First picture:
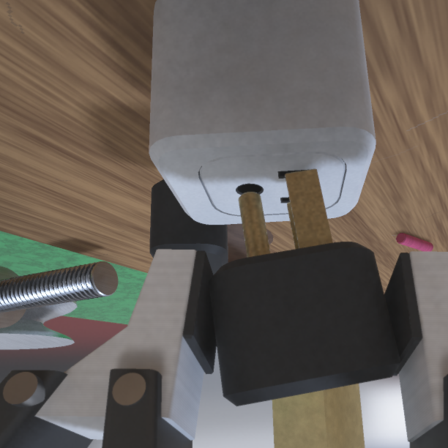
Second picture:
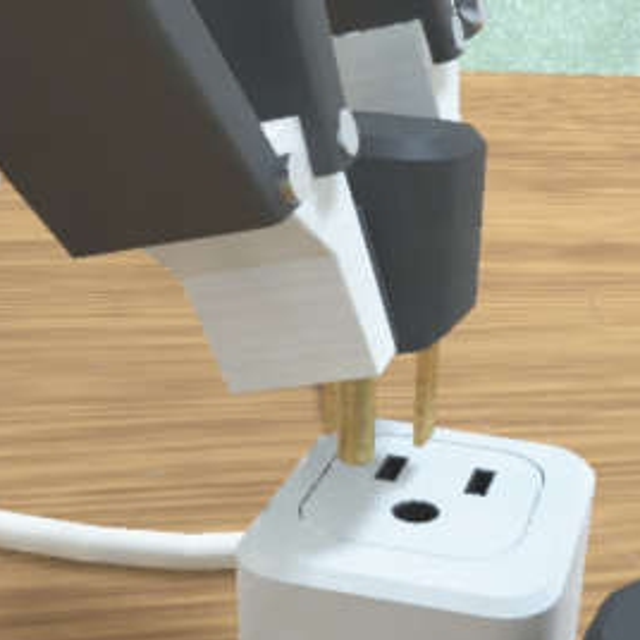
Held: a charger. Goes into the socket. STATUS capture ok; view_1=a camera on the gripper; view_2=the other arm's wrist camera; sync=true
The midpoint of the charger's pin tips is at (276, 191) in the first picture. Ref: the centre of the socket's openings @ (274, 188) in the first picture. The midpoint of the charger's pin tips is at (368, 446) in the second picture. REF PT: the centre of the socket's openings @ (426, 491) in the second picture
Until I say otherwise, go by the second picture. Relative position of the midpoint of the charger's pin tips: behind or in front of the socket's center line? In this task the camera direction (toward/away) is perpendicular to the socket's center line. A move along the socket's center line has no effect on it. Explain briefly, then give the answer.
The second picture: leading end at (368, 446), socket at (426, 491)
The first picture: leading end at (276, 191), socket at (274, 188)
Let g be the gap along the axis, d the offset away from the second picture's camera, and s the offset to the right in the second picture
s ≈ -8.0 mm
In the second picture it looks 5.6 mm out along the axis: 0.88 g + 0.47 d + 0.01 s = 5.6
In the first picture it looks 0.4 mm across the axis (right is positive): 0.96 d + 0.28 s = 0.4
Solving: g = 5.0 mm, d = 2.8 mm
Answer: behind
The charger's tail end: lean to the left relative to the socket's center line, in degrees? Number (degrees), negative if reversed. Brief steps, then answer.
Leading end at (368, 446)
30 mm back along its center line: (376, 220)
If it were straight, that would be at (372, 227)
The difference has a component of 2.6 px to the right
At about 8.12 px/mm, that's 2.6 / 8.12 = 0.3 mm
Its tail end leans asin(0.3 / 30) = 1° that way, so its leading end points to the left
Answer: -1
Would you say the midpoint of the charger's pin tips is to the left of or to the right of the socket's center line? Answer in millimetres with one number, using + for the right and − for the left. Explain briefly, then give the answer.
Leading end at (368, 446), socket at (426, 491)
Gap along the axis ≈ 5.0 mm
Pushed straight in, it lands at (367, 479)
Its miss has a component of 59.1 px to the left
Scale that way ≈ 7.36 px/mm
Offset = 59.1 / 7.36 = 8.0 mm
Answer: -8.0
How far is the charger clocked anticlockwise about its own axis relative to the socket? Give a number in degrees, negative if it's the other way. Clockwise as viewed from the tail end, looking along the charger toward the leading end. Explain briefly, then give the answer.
Across its leading end, its midline runs from (318, 439) to (419, 453)
Matched to the socket, that would run from (318, 439) to (419, 453)
So it's rolled about 0°
Answer: 0
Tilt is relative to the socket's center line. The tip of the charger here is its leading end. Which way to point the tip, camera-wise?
Away from the camera.
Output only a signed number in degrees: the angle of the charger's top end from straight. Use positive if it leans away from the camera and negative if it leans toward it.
7
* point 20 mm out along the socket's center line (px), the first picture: (278, 270)
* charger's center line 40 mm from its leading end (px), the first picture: (312, 383)
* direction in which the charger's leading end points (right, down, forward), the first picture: [-0.18, -0.95, 0.26]
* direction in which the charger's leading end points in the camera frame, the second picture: [-0.08, 0.91, 0.40]
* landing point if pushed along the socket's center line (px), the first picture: (275, 170)
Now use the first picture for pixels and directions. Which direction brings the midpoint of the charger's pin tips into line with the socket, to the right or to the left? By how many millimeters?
left, 0.4 mm
